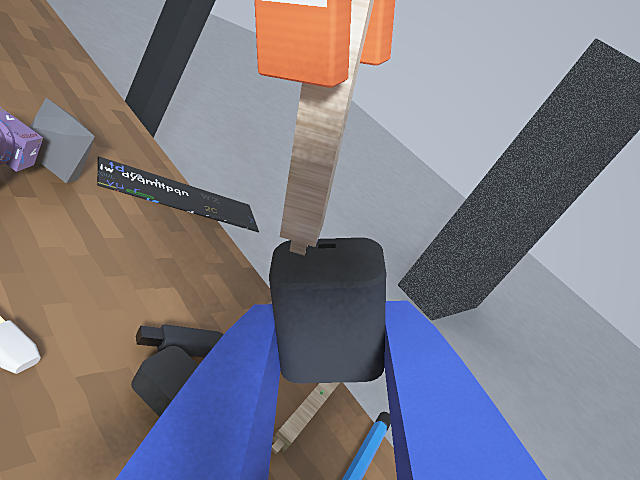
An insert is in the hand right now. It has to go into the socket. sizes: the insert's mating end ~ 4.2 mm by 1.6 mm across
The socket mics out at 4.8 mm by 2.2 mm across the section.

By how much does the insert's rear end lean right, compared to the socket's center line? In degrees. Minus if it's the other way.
11
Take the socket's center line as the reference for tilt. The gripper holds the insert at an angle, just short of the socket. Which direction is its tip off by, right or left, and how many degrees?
Left, 11 degrees
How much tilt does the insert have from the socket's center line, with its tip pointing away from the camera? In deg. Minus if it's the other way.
15
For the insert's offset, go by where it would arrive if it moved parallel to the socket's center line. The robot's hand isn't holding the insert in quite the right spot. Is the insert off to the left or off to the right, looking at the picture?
It's off to the left.
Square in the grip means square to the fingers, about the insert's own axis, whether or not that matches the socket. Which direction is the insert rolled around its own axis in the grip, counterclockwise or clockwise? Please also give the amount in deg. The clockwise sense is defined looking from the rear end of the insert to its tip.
Can't tell exactly from this view: somewhere between 4 degrees counterclockwise and 33 degrees counterclockwise. I'd look again from closer, or from another side.
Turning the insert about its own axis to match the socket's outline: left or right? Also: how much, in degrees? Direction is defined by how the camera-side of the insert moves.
Hard to tell from this view: somewhere between 3 degrees left and 26 degrees right. I'd look again from closer, or from another side.
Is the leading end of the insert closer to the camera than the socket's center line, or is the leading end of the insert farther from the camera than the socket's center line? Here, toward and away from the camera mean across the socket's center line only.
Closer
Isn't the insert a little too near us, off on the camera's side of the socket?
Yes
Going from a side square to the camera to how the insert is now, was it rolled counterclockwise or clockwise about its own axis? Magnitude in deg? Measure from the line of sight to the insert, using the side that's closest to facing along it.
Unclear from this view: somewhere between 16 degrees clockwise and 13 degrees counterclockwise. A closer look or another angle would help.
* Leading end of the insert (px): [297, 251]
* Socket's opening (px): [326, 245]
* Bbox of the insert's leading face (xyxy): [289, 247, 306, 255]
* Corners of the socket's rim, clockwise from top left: [318, 244], [335, 243], [335, 247], [318, 248]
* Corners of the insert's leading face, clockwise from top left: [291, 247], [306, 251], [304, 255], [289, 251]
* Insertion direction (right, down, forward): [0.05, 0.85, 0.53]
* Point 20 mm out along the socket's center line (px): [323, 180]
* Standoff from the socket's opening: 3.0 mm
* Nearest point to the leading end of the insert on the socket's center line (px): [326, 236]
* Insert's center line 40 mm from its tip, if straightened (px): [284, 101]
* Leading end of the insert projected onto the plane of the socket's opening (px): [298, 260]
